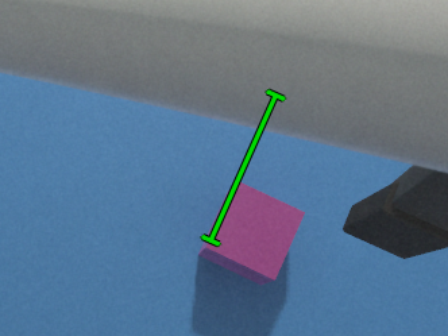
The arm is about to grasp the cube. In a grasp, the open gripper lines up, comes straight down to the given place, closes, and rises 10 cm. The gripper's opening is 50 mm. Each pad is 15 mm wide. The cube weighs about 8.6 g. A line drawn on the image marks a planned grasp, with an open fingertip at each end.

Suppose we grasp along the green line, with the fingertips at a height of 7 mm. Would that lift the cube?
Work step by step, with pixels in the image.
Open fingertips: [210, 240] and [275, 95]
Way in: a finger hits the cube at [243, 251].
Answer: No
